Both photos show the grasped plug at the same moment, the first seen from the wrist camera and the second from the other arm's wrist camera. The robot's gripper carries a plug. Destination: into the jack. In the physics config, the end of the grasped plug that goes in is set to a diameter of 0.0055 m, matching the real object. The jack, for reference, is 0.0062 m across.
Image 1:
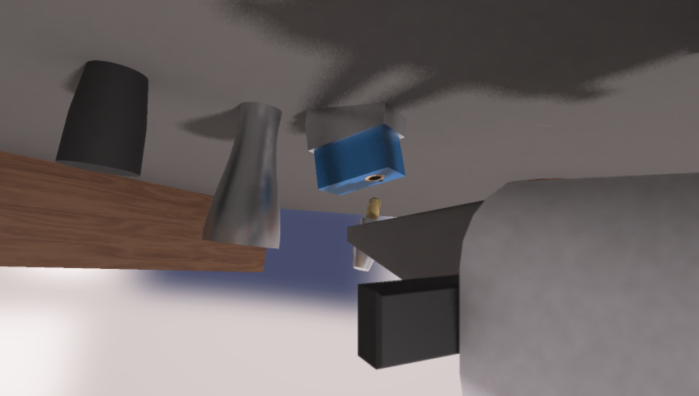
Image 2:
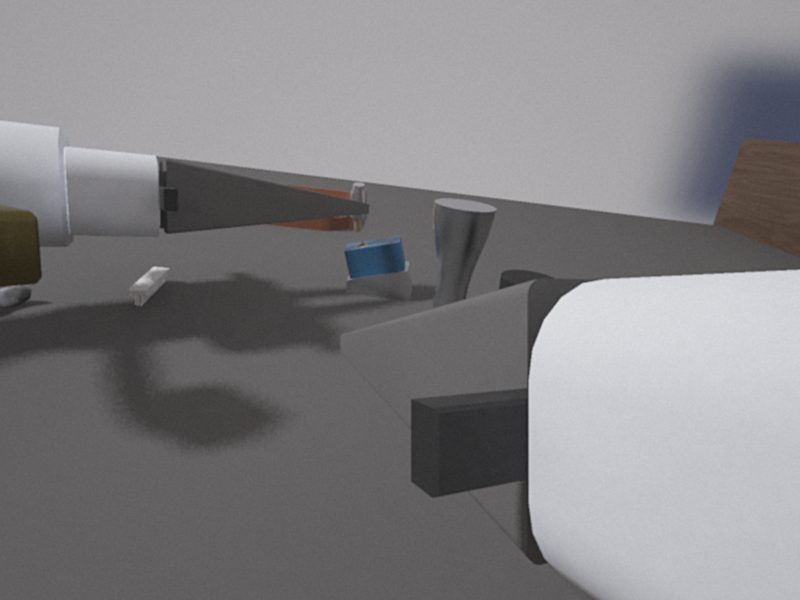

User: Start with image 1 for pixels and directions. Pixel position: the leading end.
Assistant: (375, 199)
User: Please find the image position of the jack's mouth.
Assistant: (374, 178)
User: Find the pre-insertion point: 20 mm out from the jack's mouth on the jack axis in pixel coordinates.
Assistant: (380, 219)
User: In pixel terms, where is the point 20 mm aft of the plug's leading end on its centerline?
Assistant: (367, 240)
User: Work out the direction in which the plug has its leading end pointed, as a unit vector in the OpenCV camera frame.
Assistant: [0.21, -0.92, 0.32]
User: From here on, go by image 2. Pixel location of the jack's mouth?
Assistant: (361, 245)
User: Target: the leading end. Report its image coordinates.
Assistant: (357, 230)
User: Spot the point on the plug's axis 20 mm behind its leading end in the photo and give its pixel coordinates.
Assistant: (358, 203)
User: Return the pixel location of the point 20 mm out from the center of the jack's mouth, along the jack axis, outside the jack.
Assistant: (355, 216)
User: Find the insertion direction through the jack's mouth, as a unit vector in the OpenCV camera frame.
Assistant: [0.17, 0.92, 0.35]
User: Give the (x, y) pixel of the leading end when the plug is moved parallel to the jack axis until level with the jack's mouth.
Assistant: (361, 246)
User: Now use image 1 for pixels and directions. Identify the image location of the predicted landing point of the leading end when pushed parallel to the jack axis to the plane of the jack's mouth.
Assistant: (372, 176)
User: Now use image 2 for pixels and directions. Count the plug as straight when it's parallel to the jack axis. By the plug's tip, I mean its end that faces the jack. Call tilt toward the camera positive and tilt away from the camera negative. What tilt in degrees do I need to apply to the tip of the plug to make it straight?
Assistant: +15°
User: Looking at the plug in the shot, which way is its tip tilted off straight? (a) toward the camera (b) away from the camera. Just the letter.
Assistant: b
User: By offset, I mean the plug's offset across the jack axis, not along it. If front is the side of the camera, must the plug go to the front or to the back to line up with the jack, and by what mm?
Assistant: To the back, 3 mm.
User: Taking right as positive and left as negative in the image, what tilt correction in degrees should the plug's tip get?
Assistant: 12°
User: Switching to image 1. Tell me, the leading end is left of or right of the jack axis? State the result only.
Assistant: left
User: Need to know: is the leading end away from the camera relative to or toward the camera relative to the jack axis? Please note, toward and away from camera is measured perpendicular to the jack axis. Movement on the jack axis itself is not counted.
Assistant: toward
